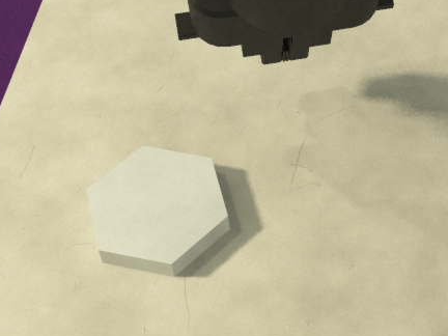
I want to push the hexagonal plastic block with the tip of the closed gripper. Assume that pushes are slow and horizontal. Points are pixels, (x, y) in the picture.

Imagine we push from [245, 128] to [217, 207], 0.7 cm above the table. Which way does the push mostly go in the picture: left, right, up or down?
down

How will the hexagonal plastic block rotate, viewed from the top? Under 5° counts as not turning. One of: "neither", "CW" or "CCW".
CW
